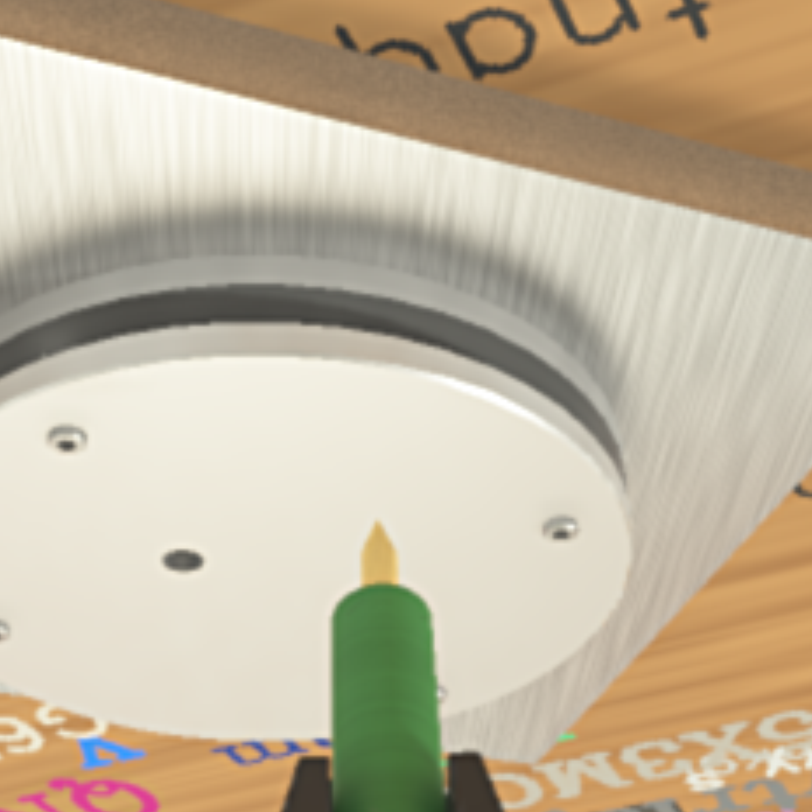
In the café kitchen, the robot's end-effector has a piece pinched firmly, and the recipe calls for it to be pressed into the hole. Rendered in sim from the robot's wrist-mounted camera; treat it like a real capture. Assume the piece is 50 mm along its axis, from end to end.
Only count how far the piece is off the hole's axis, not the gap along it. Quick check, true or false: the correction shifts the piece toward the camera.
False

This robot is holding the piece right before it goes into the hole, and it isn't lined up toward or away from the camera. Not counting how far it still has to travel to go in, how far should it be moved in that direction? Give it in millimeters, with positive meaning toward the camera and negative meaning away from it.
-39.1 mm

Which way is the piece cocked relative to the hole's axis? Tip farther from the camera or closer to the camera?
Farther

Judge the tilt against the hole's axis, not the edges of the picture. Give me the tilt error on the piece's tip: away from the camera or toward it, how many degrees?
Away from the camera, 20°
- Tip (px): (377, 522)
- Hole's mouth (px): (183, 560)
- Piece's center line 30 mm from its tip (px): (386, 743)
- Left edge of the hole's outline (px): (161, 560)
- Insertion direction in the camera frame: [-0.05, -0.83, 0.55]
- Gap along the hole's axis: 19.8 mm
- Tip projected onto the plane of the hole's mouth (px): (374, 354)
